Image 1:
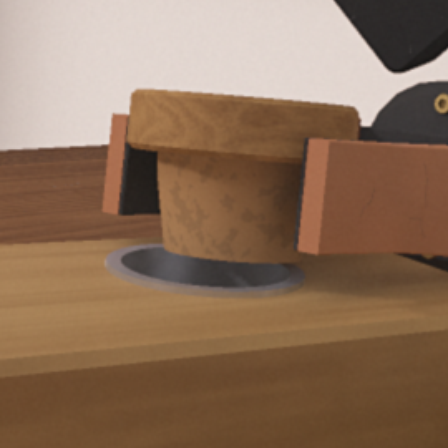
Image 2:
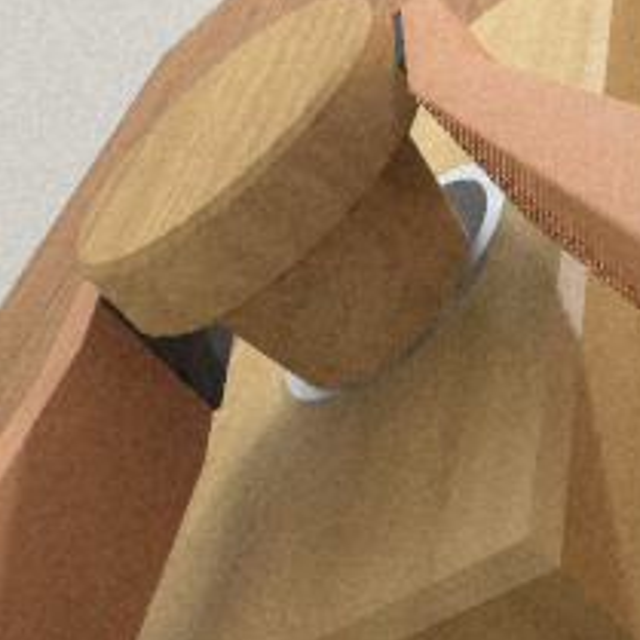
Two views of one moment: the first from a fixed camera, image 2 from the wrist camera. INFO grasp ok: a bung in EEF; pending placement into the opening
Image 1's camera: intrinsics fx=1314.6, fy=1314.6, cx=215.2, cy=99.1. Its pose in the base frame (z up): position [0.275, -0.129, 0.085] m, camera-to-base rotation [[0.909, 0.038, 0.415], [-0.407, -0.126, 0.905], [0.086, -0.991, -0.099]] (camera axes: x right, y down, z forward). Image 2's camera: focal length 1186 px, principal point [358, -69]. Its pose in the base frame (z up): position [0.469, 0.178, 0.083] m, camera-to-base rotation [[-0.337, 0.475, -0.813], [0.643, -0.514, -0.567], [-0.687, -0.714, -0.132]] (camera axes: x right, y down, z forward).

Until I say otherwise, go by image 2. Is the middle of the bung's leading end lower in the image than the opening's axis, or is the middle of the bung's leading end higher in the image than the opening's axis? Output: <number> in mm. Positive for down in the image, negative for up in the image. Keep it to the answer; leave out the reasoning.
2.7
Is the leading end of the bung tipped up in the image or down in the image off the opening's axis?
down
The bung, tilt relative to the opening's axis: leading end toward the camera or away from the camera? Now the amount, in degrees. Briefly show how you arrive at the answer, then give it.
Leading end at [381, 297]
20 mm back along its center line: [267, 174]
If it were straight, that would be at [258, 176]
The difference has a component of 4.1 px toward the camera
At about 1.99 px/mm, that's 4.1 / 1.99 = 2.1 mm
Its tail end leans asin(2.1 / 20) = 6° that way, so its leading end points away from the camera
So: away, 6 degrees
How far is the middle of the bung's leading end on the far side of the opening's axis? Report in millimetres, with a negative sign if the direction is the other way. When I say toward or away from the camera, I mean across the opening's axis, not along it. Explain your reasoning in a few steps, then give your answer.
Image 2: leading end at [381, 297], opening at [392, 274]
Image 1: leading end at [232, 253], opening at [205, 265]
Let g be the gap along the axis, d the offset away from image 2's camera, and s the offset downward in image 2
s ≈ 2.7 mm
In image 2 it looks -0.8 mm out along the axis: 0.94 g + 0.34 d = -0.8
In image 1 it looks 2.6 mm out along the axis: 0.97 g - 0.21 d - 0.07 s = 2.6
Solving: g = 1.5 mm, d = -6.4 mm
So: -6.4
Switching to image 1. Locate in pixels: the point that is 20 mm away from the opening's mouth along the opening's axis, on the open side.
[215, 154]
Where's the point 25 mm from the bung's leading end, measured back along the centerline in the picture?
[243, 116]
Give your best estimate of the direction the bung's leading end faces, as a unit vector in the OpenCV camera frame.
[-0.08, 1.00, -0.01]
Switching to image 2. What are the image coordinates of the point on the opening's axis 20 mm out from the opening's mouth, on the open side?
[276, 159]
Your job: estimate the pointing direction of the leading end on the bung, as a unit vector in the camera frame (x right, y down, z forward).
[0.63, 0.74, 0.22]
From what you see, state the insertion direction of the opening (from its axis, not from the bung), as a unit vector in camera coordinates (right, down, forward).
[0.69, 0.71, 0.13]
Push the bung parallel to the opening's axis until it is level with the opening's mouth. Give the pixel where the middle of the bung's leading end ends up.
[390, 305]
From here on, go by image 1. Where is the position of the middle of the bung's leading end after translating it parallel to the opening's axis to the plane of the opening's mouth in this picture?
[231, 261]
